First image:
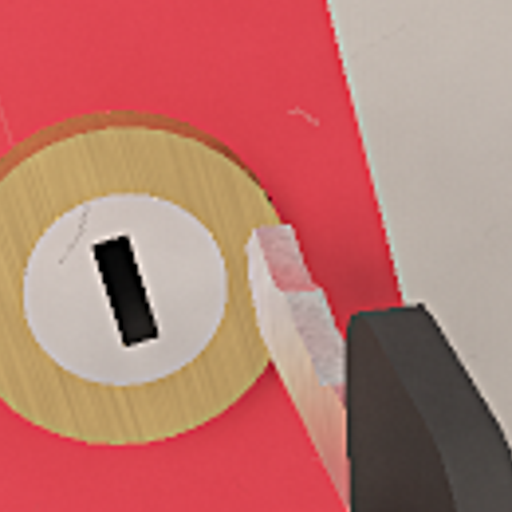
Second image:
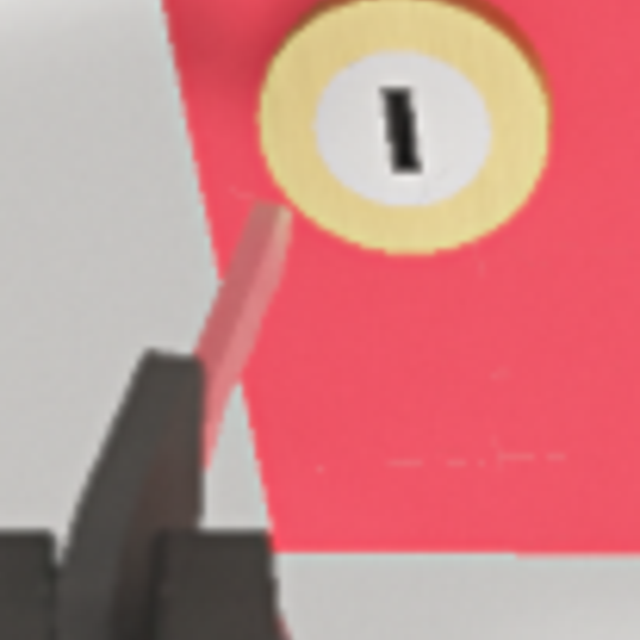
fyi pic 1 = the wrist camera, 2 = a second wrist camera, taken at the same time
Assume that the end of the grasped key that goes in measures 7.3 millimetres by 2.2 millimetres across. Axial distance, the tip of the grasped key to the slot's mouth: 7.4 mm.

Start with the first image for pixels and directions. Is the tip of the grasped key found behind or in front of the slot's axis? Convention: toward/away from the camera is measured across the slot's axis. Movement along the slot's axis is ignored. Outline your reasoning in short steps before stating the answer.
The first image: leading end at [265, 259], slot at [125, 291]
The second image: leading end at [275, 221], slot at [401, 130]
Let g be the gap along the axis, d the offset away from the first image's camera, and s the offset to the right in the first image
s ≈ 9.0 mm
In the first image it looks 0.7 mm out along the axis: 0.41 g + 0.91 d - 0.06 s = 0.7
In the second image it looks 8.6 mm out along the axis: 0.54 g - 0.77 d + 0.34 s = 8.6
Solving: g = 7.4 mm, d = -2.0 mm
Final answer: in front
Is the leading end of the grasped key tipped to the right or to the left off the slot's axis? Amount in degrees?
1 degree left
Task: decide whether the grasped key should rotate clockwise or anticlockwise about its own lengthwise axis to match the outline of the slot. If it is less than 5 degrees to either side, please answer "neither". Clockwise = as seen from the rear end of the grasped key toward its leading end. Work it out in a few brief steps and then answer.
Across its leading end, its midline runs from [247, 261] to [282, 256]
Matched to the slot, that would run from [248, 264] to [282, 253]
So it's rolled about 12° clockwise
Final answer: anticlockwise
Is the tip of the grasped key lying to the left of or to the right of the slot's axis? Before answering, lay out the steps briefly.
Leading end at [265, 259], slot at [125, 291]
Gap along the axis ≈ 7.4 mm
Pushed straight in, it lands at [245, 214]
Its miss has a component of 139.0 px to the right
Scale that way ≈ 15.48 px/mm
Offset = 139.0 / 15.48 = 9.0 mm
Final answer: right
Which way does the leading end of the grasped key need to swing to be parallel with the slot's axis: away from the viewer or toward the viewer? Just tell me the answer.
away
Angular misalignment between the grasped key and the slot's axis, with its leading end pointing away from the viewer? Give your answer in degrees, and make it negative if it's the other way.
-2
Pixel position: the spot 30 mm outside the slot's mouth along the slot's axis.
[197, 503]
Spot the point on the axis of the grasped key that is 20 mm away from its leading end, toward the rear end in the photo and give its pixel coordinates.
[339, 401]
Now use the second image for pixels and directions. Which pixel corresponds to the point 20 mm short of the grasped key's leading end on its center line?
[213, 380]
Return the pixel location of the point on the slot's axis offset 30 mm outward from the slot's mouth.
[335, 377]
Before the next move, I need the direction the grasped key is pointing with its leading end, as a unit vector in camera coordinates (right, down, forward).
[0.27, -0.70, 0.66]
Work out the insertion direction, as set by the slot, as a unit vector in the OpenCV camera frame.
[0.24, -0.72, 0.65]
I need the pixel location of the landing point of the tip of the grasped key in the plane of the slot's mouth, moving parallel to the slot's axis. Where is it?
[293, 166]
